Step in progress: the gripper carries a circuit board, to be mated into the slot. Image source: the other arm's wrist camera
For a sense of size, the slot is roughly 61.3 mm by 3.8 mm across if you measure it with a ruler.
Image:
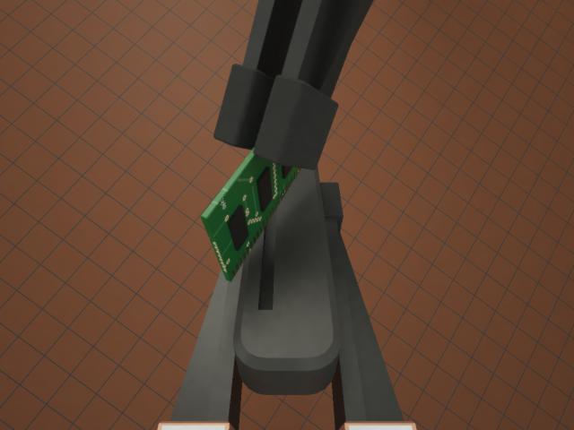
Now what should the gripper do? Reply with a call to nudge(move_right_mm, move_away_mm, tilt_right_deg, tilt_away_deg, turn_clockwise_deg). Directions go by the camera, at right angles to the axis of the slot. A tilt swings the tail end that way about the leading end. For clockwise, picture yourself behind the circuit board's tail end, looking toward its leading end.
nudge(-2.3, -4.1, 2, 14, -26)
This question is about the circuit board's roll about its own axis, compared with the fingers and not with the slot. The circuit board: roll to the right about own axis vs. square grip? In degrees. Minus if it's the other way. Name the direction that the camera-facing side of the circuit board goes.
10
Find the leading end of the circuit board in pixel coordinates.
(276, 205)
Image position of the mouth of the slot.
(270, 229)
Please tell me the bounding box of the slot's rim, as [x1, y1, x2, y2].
[257, 177, 277, 309]
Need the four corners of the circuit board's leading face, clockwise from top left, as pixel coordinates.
(308, 149), (312, 151), (232, 279), (227, 277)
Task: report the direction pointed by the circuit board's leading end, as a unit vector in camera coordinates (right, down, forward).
[0.02, 0.59, 0.81]
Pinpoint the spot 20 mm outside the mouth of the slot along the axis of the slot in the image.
(267, 179)
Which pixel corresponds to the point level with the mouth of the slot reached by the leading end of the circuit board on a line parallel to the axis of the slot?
(276, 220)
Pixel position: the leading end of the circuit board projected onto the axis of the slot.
(269, 213)
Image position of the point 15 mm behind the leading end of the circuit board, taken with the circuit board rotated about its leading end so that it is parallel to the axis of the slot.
(274, 166)
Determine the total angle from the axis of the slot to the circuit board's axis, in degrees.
14 degrees
